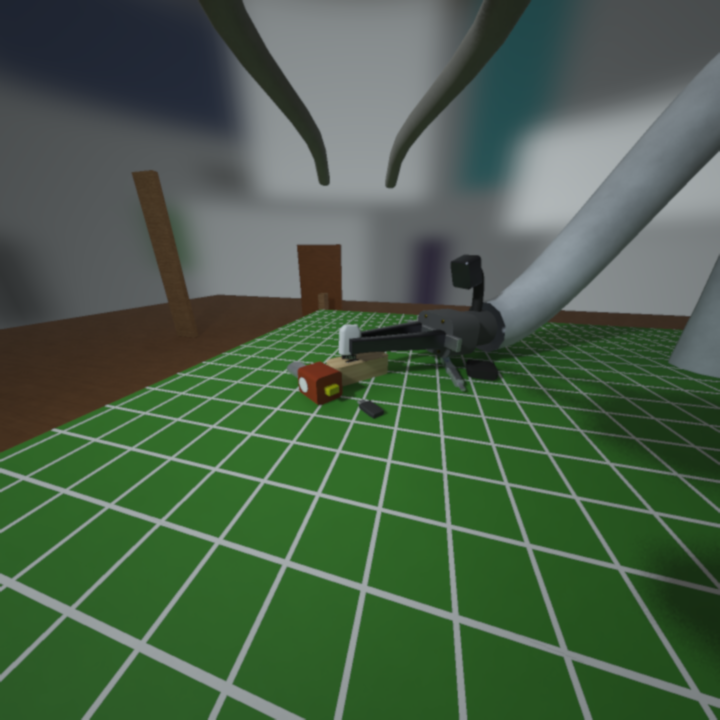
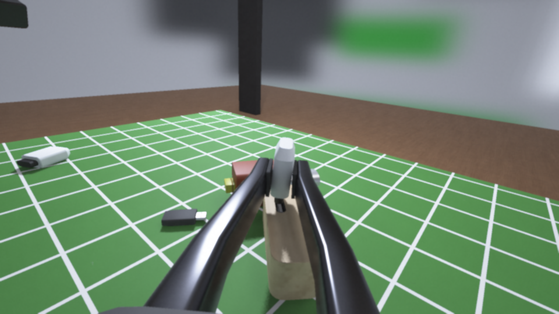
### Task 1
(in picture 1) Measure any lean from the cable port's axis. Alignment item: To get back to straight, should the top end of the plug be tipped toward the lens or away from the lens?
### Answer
The top end should be tipped 6° toward the lens.
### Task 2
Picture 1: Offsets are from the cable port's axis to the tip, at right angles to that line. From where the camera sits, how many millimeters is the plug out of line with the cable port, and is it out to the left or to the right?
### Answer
4.0 mm, to the left
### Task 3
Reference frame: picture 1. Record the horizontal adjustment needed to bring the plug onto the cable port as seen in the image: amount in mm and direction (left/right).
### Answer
4.0 mm right
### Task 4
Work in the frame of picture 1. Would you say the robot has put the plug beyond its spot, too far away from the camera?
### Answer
No
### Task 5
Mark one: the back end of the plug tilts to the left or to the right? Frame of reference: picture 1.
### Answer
right
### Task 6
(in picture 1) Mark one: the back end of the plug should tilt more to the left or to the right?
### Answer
left
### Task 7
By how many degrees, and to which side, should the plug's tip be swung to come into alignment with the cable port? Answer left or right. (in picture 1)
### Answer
4 degrees, right
